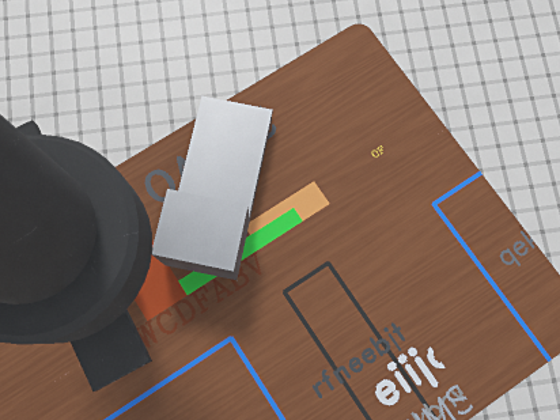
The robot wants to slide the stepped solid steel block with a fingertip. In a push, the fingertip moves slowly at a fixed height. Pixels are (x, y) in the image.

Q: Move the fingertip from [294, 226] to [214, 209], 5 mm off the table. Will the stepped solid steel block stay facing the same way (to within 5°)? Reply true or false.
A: true

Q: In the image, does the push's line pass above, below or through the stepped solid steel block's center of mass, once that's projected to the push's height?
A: Through it

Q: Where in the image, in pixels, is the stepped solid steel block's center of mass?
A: [213, 204]

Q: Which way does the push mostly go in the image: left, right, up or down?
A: left
